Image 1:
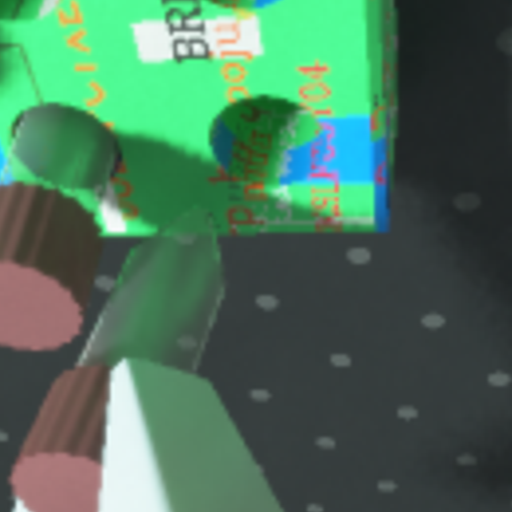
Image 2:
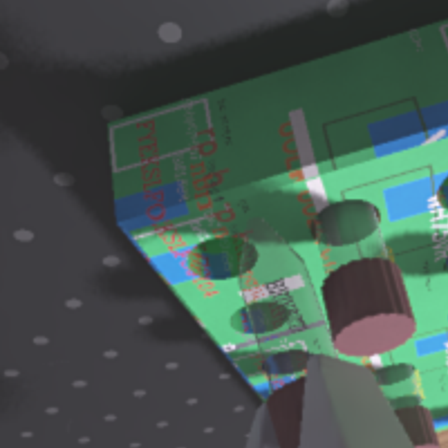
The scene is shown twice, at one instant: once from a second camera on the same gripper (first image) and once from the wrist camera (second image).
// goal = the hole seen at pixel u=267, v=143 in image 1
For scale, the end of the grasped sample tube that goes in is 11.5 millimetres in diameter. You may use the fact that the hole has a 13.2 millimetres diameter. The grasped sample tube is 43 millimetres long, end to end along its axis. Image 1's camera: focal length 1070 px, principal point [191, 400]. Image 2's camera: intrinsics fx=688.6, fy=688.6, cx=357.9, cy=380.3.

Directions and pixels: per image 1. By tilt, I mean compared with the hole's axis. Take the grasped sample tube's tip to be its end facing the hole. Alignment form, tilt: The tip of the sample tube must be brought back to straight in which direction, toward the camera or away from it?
The tip must be brought back 5° toward the camera.
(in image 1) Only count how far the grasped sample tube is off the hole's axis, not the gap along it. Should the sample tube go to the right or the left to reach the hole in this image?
The right
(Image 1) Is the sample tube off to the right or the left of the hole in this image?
The left
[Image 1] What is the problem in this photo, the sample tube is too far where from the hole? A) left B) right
A
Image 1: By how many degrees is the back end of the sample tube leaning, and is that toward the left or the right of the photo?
7°, toward the left.
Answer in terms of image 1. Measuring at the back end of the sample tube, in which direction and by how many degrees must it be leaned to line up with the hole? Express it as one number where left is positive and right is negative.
-7°
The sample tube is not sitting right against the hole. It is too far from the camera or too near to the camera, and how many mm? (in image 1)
Too far from the camera, by 11.8 mm.
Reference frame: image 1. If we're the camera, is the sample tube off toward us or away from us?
away from us
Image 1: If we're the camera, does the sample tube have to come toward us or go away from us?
toward us
